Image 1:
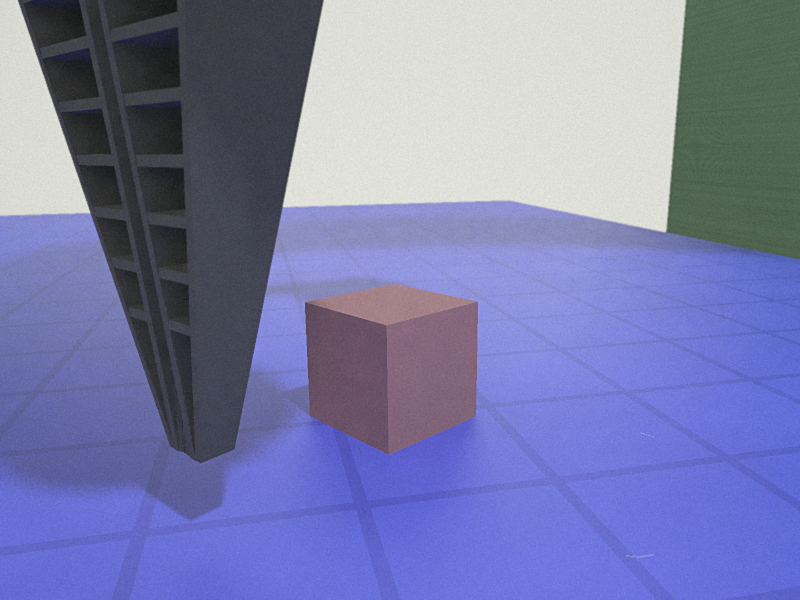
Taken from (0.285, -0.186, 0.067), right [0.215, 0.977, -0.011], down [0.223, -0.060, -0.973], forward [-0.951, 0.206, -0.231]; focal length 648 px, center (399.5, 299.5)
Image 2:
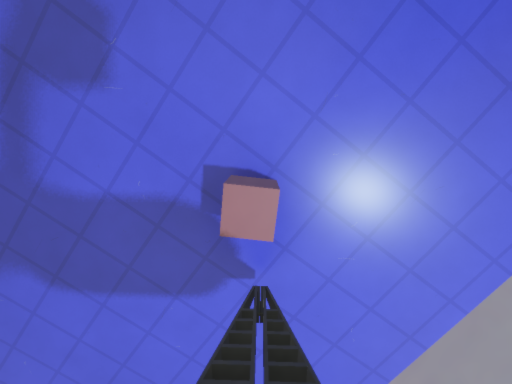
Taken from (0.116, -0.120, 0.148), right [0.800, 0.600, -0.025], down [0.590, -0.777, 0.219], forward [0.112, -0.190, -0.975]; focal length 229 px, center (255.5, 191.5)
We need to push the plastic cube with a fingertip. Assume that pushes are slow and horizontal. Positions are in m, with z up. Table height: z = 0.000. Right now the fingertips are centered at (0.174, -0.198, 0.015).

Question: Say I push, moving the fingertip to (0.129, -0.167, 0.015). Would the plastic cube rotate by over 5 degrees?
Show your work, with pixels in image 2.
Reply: The push goes from (260, 290) to (232, 216).
In image 2, it goes mostly up.
The center of mass is at (250, 205).
The push's line passes left of the center of mass.
Pushing up, left of the center of mass, turns it clockwise.
Answer: Yes.

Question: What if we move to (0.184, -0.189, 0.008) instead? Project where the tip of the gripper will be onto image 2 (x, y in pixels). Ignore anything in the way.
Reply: (279, 282)

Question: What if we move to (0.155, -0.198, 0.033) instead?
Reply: (233, 292)

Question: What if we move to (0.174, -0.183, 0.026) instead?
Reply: (274, 285)
